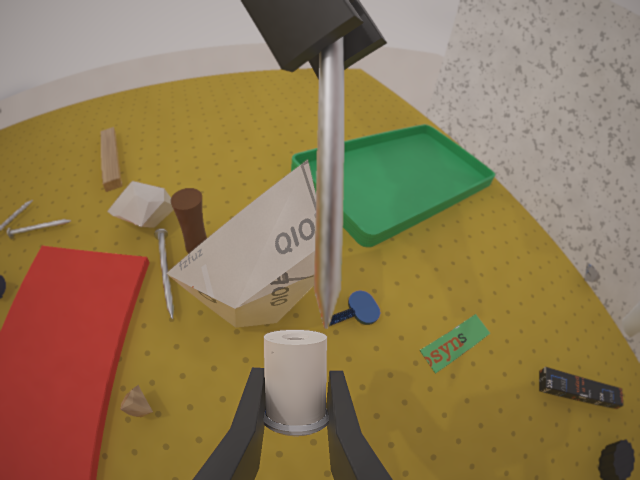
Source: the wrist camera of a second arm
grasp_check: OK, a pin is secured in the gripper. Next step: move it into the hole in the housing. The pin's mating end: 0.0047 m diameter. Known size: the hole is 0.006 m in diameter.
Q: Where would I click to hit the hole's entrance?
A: (295, 336)
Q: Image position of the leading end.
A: (326, 328)
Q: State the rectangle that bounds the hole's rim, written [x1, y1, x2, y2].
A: [285, 334, 305, 339]
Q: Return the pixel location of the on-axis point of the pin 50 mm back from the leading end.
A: (331, 61)
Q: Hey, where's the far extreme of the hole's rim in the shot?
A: (295, 334)
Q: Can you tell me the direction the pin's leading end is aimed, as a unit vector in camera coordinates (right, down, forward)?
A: [-0.03, 1.00, -0.01]
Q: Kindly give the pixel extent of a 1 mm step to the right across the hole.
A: 3.4
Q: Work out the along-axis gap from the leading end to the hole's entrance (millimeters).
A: 11 mm
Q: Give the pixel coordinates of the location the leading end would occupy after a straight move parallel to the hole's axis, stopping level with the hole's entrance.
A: (325, 384)
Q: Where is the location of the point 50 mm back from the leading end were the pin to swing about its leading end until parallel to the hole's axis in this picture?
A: (326, 69)
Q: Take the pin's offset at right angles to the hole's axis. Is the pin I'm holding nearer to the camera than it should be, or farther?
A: It's nearer than it should be.
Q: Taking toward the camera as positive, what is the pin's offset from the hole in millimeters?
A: 37 mm
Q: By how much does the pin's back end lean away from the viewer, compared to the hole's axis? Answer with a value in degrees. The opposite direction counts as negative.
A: -3
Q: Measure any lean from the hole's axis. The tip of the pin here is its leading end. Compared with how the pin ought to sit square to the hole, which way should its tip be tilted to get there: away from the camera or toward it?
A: Toward it
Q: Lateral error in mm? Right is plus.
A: 7 mm
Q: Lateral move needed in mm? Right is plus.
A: -7 mm
